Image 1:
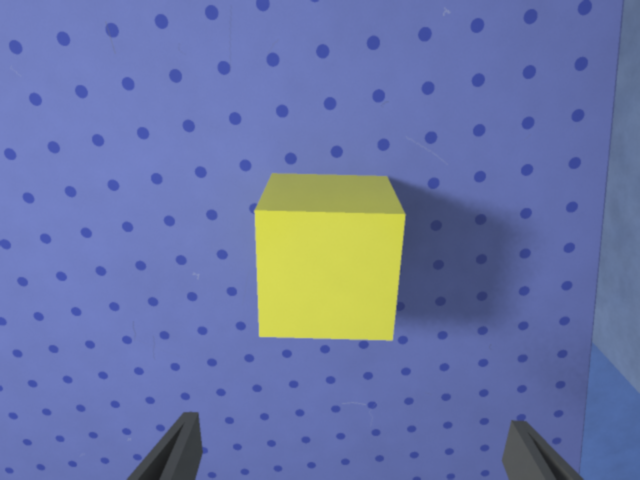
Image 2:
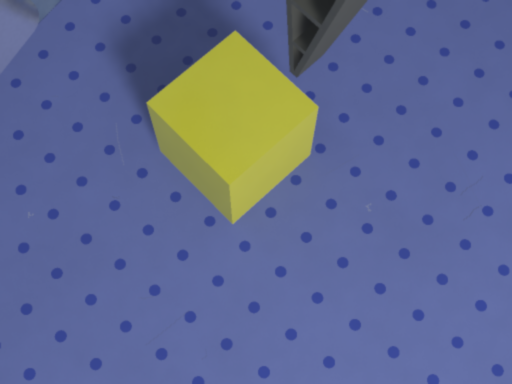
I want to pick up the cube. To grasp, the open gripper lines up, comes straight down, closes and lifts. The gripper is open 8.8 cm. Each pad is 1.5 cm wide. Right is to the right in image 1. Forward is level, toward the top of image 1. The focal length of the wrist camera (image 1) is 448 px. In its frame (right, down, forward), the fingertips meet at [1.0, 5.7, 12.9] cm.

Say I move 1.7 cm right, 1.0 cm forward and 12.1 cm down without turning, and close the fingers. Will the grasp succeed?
No

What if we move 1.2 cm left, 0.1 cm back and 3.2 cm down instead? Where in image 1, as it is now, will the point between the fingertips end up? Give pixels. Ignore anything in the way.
[315, 367]

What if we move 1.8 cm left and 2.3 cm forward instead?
[288, 372]

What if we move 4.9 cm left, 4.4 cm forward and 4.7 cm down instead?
[208, 233]

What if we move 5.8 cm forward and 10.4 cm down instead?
[344, 157]

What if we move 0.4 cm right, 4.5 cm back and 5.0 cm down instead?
[352, 422]

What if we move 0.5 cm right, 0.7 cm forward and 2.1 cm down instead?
[366, 369]

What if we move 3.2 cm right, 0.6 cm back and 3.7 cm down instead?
[435, 371]
